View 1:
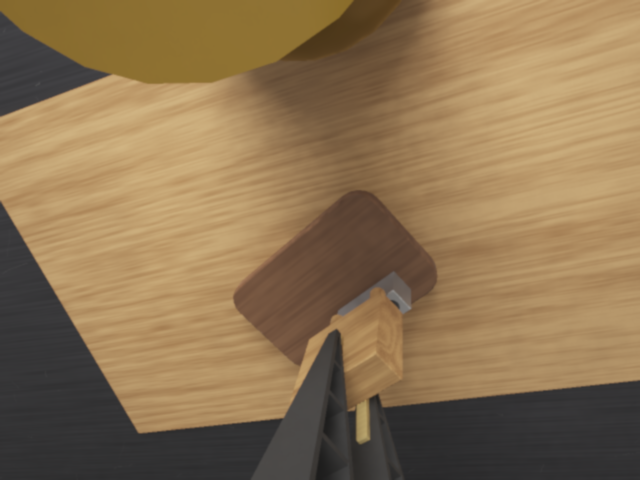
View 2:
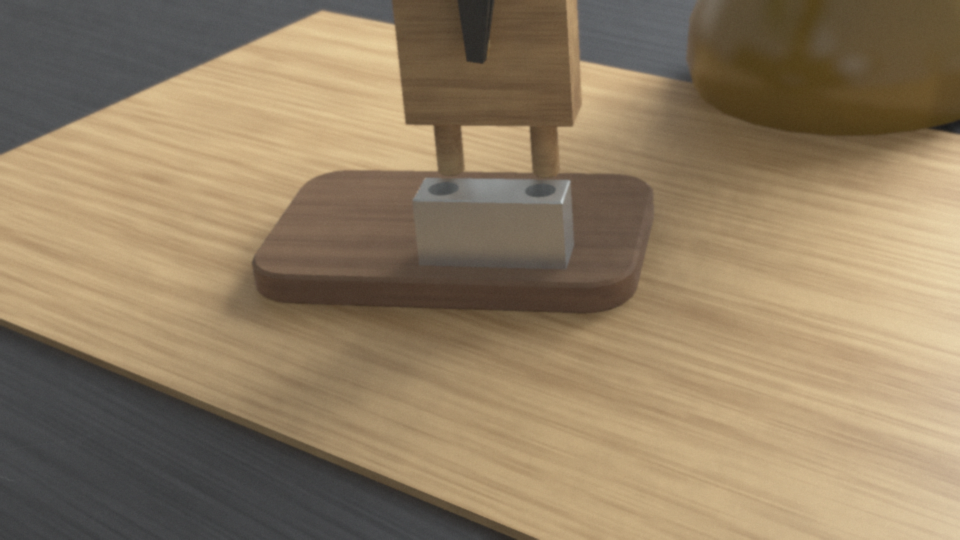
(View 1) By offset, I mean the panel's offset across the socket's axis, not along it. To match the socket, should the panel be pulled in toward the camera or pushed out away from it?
Pushed out
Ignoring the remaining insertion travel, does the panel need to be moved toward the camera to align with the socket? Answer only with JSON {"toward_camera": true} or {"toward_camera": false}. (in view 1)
{"toward_camera": false}
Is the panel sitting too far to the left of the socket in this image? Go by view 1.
Yes
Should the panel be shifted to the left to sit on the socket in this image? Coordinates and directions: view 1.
No
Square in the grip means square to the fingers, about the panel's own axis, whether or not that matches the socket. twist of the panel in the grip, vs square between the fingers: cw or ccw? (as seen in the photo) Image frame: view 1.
ccw
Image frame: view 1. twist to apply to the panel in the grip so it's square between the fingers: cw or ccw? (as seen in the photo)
cw
